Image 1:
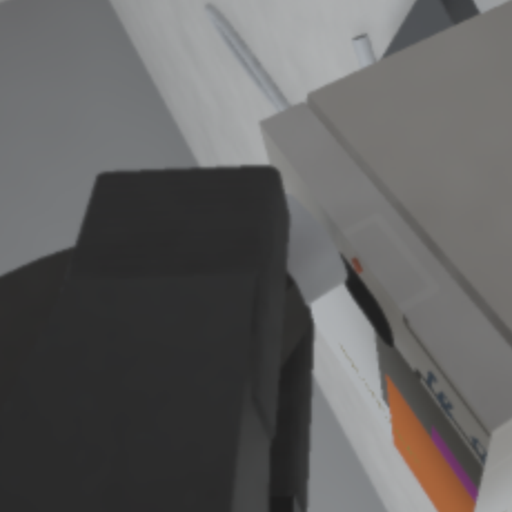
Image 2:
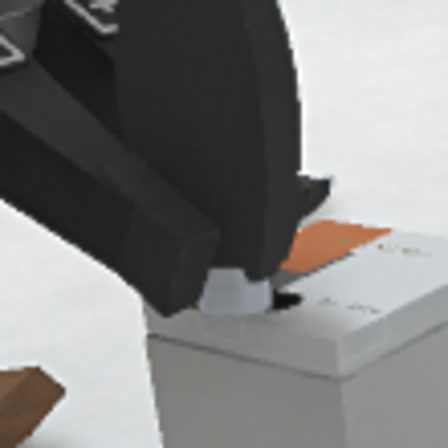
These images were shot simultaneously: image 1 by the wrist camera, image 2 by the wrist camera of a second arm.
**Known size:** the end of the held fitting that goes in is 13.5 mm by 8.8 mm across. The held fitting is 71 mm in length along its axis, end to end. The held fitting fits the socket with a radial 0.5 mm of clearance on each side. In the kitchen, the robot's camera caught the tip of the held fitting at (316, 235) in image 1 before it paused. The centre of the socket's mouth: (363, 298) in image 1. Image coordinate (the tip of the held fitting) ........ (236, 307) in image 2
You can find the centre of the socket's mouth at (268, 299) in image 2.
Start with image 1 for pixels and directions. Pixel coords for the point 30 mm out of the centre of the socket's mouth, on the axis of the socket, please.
(141, 423)

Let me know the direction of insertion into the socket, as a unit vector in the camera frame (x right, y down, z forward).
[0.85, -0.45, 0.26]

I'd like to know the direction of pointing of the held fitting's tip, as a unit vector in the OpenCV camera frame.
[0.83, -0.51, 0.25]

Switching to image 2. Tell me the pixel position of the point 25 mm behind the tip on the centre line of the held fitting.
(217, 172)

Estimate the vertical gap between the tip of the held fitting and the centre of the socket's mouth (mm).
3.1

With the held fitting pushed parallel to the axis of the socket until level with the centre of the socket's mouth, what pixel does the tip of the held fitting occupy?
(238, 323)

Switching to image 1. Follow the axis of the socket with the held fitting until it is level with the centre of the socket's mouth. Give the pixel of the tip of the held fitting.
(339, 222)

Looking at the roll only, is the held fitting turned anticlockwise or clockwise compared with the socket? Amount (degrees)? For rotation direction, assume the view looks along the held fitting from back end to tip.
12 degrees anticlockwise

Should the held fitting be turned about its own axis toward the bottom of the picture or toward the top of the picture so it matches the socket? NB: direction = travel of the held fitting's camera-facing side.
Down

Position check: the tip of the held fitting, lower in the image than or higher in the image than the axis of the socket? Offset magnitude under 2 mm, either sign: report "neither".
Higher

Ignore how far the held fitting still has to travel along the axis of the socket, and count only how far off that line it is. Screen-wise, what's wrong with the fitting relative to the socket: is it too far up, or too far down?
It's too far up on the screen.

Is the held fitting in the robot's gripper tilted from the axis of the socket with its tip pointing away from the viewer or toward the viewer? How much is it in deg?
1 degree toward

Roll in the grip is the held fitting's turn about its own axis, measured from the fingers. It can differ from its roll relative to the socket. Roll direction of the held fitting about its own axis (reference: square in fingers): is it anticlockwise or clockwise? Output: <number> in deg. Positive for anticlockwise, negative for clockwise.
12

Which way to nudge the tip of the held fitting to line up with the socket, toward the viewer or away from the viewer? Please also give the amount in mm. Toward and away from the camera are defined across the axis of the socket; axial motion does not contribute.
8.0 mm away

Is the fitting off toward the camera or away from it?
toward

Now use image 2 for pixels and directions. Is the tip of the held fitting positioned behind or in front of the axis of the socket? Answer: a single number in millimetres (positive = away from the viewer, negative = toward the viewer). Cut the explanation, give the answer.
-10.7

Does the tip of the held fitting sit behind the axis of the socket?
No
